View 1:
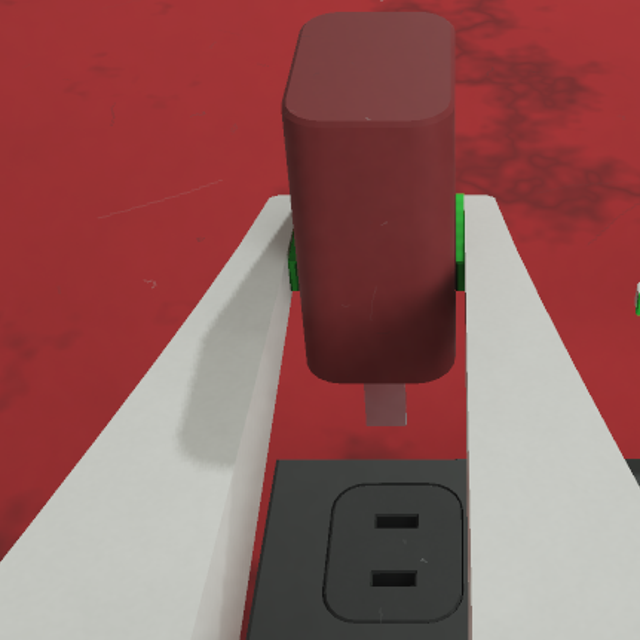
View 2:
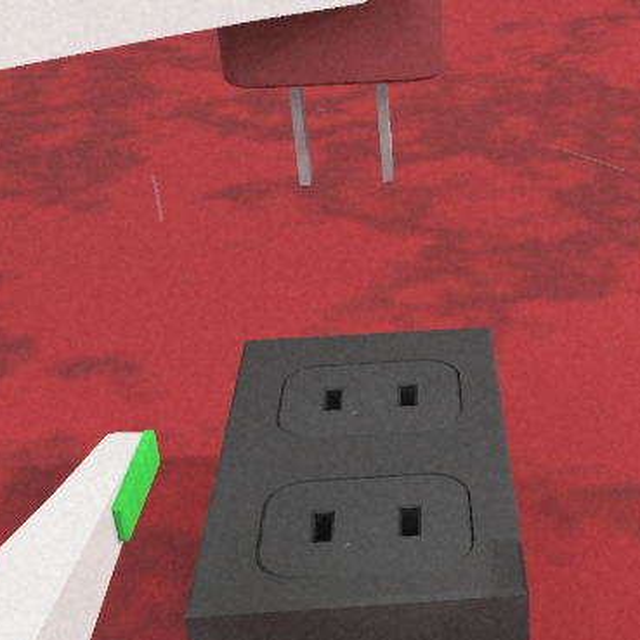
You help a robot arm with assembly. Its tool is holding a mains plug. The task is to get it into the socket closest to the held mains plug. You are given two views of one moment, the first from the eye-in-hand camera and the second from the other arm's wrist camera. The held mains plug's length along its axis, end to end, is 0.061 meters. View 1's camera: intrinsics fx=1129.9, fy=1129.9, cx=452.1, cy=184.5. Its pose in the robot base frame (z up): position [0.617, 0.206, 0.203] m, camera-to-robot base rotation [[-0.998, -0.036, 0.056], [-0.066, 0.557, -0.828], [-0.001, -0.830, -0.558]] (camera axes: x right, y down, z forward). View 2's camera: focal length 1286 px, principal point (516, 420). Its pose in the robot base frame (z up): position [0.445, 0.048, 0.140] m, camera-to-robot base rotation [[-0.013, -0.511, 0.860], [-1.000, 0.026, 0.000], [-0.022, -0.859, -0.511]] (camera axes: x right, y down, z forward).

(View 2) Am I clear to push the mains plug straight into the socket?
Yes. It's lined up and straight, so guide it straight in.

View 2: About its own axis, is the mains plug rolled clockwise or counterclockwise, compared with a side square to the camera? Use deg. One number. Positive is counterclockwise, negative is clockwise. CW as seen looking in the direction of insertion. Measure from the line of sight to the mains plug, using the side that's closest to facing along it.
-4
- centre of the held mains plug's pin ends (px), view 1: (388, 396)
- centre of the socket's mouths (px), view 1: (395, 548)
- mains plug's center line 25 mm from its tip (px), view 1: (382, 275)
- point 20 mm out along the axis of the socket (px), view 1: (391, 473)
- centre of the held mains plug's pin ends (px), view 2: (347, 178)
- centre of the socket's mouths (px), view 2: (370, 396)
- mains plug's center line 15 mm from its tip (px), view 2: (338, 82)
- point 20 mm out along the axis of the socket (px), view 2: (360, 289)
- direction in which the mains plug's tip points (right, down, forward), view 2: [0.02, 0.86, 0.51]
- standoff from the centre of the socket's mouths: 38.9 mm
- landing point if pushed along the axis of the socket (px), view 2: (367, 396)
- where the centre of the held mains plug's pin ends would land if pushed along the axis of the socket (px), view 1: (395, 550)
